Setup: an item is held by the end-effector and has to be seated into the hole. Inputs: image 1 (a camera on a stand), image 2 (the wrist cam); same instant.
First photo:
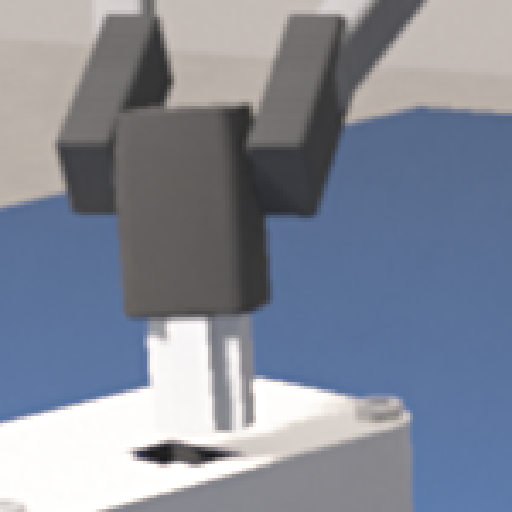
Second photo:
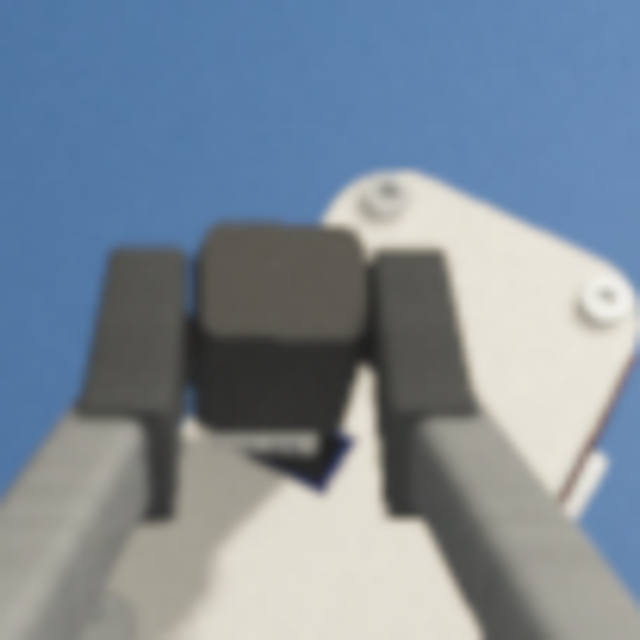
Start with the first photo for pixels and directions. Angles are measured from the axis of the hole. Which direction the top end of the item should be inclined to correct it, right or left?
It should be inclined to the right.
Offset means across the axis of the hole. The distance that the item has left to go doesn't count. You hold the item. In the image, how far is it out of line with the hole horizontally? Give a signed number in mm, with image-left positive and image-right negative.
-3.0 mm
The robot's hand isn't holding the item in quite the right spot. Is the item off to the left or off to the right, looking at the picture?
It's off to the right.
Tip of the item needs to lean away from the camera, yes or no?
Yes
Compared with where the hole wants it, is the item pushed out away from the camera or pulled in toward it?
Pulled in
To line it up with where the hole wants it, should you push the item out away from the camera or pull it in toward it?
Push out
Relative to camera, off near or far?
Near
